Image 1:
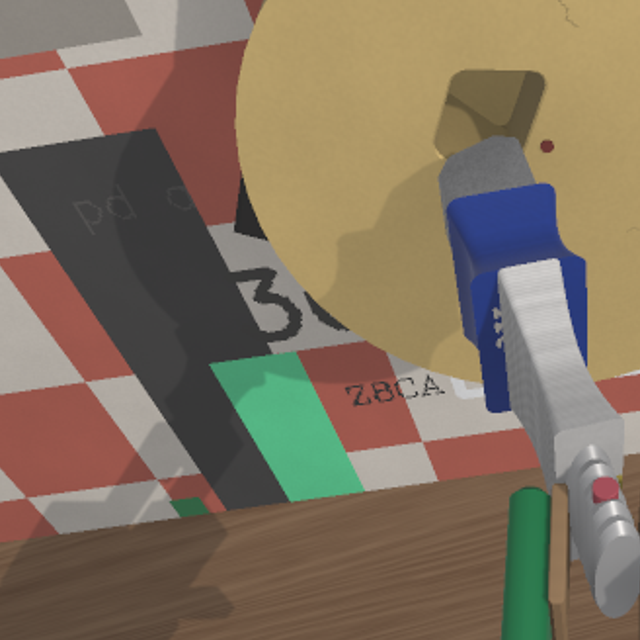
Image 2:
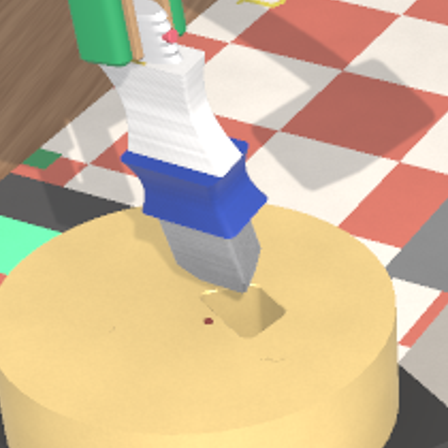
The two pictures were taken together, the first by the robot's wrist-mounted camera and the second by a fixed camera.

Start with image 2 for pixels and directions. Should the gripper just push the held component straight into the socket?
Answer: Not yet. Swing the held component's rear end 12° right and 7° to the far side, pivoting on its tip. Turn it 21° clockwise, as seen from its rear end. Move the held component 3 mm right and 5 mm to the near side. Then push it straight in.
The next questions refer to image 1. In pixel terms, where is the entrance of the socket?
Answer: [485, 125]
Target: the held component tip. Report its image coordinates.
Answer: [475, 178]
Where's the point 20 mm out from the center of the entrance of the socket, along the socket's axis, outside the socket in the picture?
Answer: [483, 203]
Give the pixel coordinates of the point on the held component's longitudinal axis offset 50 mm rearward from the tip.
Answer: [567, 433]
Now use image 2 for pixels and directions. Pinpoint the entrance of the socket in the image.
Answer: [246, 307]
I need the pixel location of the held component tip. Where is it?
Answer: [231, 273]
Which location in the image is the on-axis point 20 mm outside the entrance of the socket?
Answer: [239, 228]
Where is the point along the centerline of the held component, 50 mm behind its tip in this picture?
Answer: [160, 89]
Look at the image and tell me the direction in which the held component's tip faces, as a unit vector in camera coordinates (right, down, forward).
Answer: [0.18, 0.62, 0.76]
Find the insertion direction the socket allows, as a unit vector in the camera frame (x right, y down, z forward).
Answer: [-0.01, 0.74, 0.67]
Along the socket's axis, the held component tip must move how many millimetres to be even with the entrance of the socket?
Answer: 6 mm
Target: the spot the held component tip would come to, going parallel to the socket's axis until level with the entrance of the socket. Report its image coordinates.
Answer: [233, 295]
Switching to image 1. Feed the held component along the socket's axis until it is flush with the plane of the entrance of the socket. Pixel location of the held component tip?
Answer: [476, 158]
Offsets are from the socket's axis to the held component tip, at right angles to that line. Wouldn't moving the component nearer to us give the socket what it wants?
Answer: Yes
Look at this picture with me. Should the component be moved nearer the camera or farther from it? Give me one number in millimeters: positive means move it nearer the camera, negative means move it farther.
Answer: +5 mm
